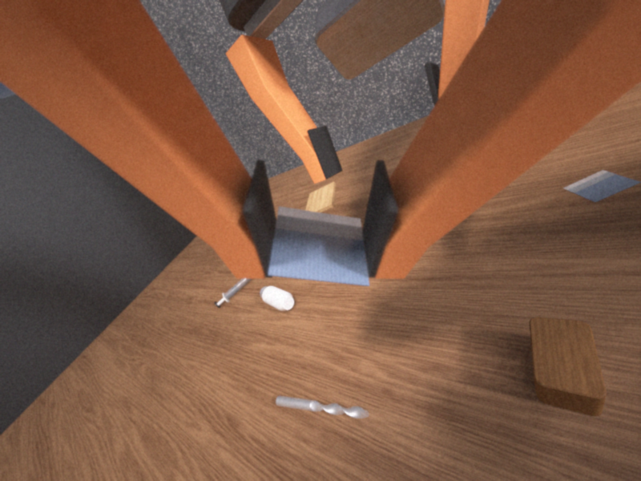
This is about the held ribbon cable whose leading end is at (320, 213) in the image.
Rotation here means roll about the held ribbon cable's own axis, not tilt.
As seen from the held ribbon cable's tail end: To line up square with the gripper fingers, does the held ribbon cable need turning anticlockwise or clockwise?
anticlockwise
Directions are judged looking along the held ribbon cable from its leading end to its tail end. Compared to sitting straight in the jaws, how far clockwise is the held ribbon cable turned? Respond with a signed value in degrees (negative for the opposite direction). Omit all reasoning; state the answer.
-12
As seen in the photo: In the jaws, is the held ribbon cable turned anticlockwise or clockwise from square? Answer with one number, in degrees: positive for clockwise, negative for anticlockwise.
+12
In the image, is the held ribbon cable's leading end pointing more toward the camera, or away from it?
away
